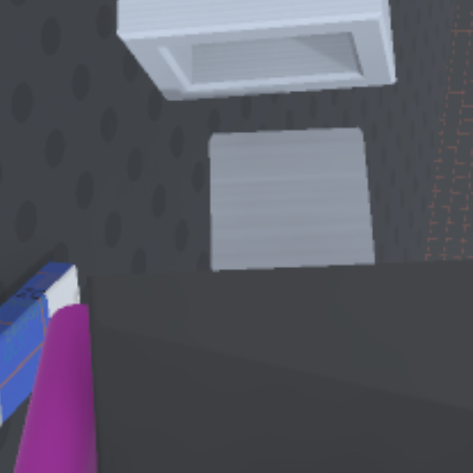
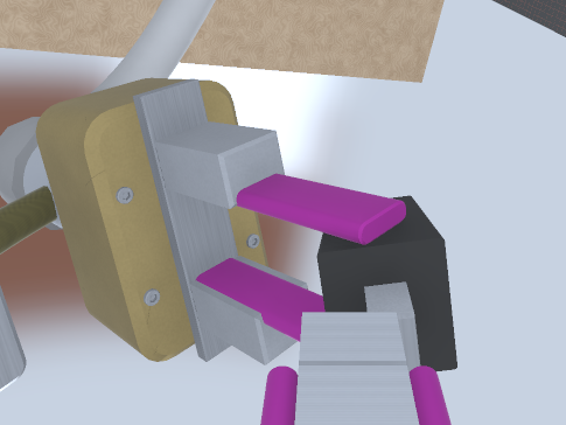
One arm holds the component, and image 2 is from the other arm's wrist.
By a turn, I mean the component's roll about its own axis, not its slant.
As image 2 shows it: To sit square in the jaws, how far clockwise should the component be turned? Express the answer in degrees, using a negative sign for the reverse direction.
-2
